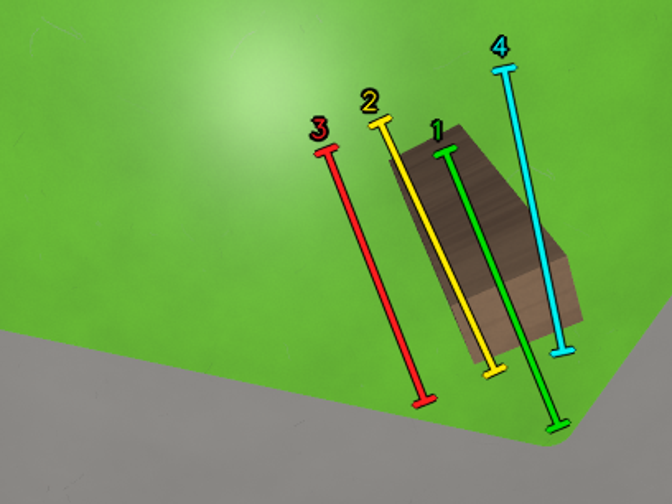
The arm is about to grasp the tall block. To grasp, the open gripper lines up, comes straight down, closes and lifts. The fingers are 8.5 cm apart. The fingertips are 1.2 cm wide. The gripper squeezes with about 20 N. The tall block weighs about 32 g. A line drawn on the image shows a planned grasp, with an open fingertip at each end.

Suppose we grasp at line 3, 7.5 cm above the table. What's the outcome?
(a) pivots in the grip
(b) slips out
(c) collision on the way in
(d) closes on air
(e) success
d
